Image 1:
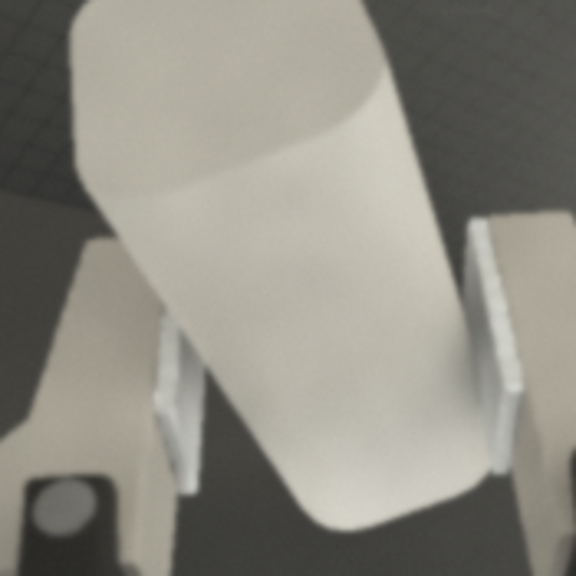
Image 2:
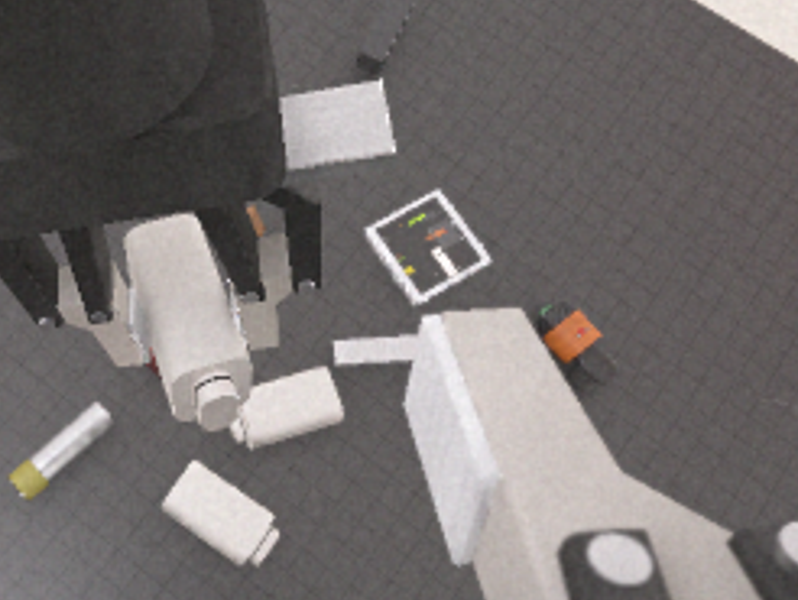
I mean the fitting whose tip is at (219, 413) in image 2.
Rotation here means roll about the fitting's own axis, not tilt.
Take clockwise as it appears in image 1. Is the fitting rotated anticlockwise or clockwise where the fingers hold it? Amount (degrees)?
10° anticlockwise
